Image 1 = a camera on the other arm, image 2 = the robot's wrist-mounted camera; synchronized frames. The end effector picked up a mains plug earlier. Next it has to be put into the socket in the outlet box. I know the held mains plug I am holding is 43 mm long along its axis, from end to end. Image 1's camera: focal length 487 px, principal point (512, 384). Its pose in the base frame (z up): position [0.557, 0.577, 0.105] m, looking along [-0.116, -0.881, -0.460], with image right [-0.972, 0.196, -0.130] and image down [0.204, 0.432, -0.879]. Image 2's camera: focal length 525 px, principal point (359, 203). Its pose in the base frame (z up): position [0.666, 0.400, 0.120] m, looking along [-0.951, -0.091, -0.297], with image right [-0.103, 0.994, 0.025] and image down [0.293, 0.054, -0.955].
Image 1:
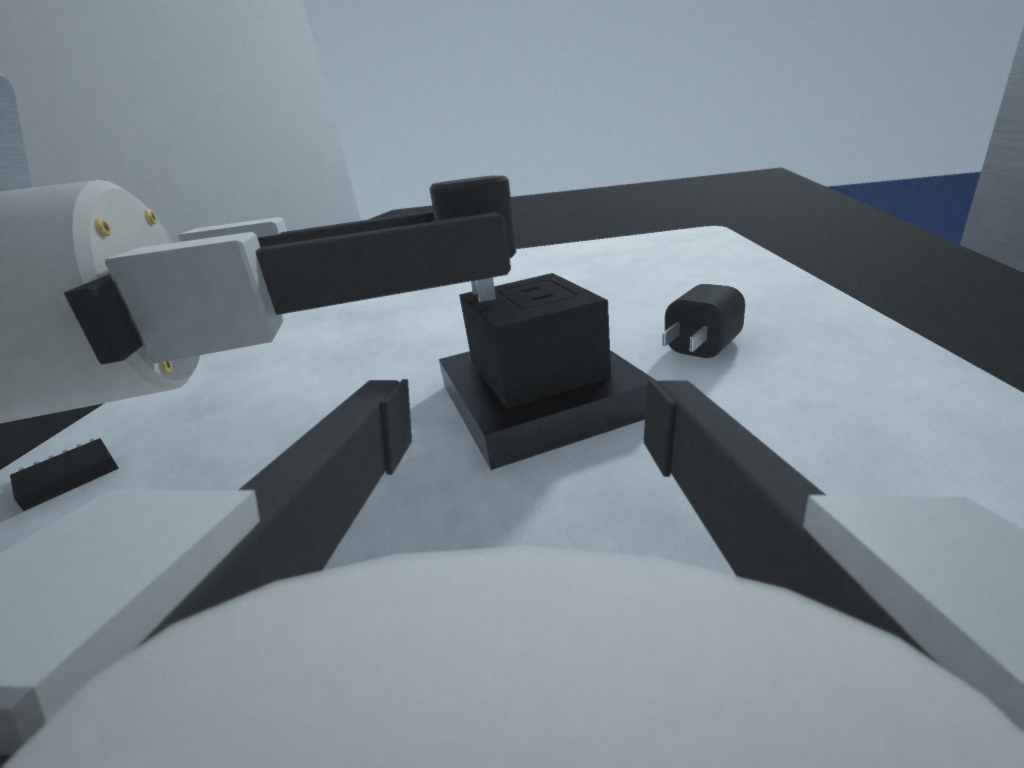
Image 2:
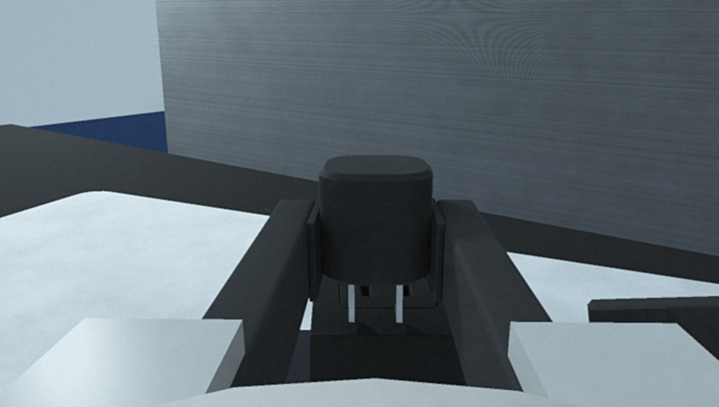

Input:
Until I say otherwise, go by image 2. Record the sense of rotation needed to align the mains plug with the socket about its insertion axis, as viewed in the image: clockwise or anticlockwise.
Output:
anticlockwise
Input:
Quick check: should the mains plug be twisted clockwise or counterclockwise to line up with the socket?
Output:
counterclockwise
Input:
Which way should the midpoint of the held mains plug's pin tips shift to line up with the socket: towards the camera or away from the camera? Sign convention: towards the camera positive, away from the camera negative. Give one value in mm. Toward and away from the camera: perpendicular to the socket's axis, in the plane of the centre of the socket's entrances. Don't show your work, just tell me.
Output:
-20.4
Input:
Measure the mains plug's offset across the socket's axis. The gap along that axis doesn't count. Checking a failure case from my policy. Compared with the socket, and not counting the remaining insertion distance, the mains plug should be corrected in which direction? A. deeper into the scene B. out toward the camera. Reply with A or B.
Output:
A
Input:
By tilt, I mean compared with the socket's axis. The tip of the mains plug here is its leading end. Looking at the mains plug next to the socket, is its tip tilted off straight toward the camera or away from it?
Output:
Its tip is tilted off toward the camera.
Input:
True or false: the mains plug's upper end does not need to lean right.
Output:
false
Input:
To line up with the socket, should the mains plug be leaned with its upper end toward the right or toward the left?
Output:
Its upper end should be leaned toward the right.
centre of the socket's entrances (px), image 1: (536, 293)
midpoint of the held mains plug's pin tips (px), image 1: (484, 297)
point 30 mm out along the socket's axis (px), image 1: (527, 214)
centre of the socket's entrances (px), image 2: (386, 290)
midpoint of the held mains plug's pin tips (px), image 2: (375, 317)
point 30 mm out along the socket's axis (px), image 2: (390, 197)
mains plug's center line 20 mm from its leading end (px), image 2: (375, 248)
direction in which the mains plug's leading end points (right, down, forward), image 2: [0.01, 0.96, 0.27]
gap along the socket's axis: 1.7 mm
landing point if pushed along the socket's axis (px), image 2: (375, 323)
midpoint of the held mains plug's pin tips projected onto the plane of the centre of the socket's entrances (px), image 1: (484, 301)
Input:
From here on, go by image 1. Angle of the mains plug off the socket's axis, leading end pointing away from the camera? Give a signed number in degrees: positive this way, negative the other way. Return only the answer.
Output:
-2
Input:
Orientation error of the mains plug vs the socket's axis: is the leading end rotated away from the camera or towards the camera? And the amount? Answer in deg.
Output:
2° towards
